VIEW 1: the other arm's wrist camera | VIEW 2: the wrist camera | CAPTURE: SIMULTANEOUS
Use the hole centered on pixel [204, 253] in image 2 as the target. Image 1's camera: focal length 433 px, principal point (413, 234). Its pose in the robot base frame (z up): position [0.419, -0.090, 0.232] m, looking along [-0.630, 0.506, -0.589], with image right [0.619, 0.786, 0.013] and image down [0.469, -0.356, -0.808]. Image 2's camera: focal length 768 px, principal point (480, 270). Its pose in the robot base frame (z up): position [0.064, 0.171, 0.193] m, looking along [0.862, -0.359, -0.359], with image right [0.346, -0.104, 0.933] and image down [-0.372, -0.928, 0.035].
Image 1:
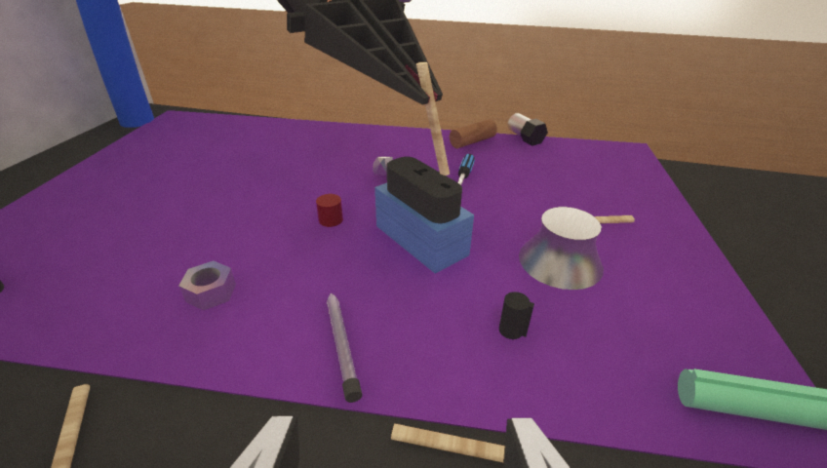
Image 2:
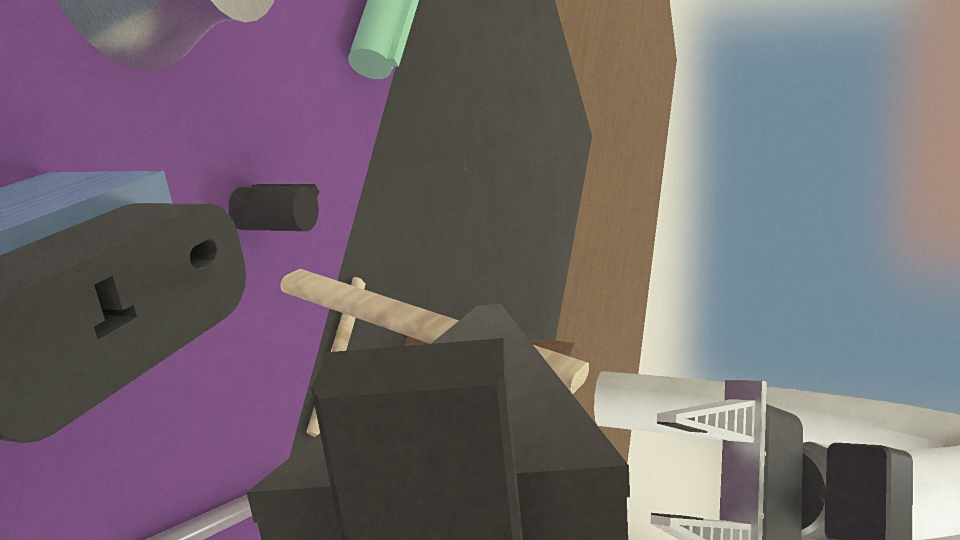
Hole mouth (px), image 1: (445, 185)
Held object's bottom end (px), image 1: (444, 173)
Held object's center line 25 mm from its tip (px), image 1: (438, 141)
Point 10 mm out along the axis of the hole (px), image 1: (446, 174)
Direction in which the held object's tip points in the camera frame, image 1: [0.23, 0.83, 0.51]
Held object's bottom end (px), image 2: (293, 280)
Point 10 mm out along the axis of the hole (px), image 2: (238, 255)
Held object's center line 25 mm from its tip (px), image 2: (371, 307)
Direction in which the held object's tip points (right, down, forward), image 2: [-0.85, -0.24, 0.47]
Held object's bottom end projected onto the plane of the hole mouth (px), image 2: (235, 278)
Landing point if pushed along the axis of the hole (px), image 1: (443, 194)

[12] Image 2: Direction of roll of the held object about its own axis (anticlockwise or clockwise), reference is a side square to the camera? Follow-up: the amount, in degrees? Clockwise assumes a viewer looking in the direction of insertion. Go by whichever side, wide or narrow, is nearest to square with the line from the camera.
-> 33° anticlockwise

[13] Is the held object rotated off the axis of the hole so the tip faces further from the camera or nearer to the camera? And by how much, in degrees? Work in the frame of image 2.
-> 8° further

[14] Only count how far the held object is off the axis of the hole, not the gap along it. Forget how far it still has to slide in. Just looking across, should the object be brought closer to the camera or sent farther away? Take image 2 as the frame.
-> closer

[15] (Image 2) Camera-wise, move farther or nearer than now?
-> Nearer

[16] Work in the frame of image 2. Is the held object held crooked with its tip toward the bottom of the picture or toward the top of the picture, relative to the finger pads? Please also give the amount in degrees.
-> 8° up

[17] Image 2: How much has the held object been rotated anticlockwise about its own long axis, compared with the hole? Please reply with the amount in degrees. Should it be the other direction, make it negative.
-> -1

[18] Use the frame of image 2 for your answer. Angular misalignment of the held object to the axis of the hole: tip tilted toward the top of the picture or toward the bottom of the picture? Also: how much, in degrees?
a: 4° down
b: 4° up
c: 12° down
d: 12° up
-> d

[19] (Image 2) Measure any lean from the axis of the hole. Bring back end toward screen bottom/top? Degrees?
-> Toward screen top, 12°
